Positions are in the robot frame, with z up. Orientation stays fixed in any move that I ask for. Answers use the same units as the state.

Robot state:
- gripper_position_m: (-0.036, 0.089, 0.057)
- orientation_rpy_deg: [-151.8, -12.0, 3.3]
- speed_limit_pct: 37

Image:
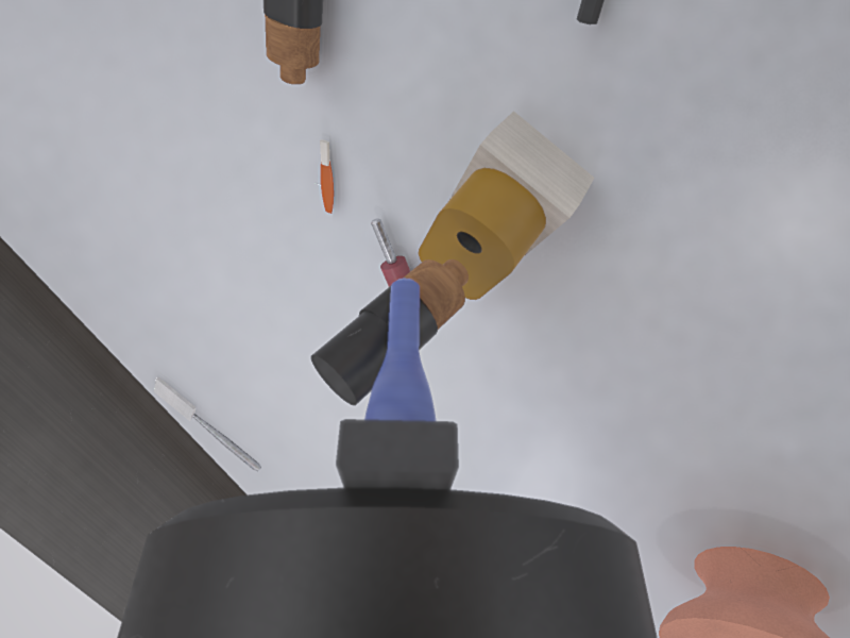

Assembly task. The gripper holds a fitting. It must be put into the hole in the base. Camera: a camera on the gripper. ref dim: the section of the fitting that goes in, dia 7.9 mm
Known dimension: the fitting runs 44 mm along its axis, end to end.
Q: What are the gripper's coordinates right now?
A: (-0.036, 0.089, 0.057)
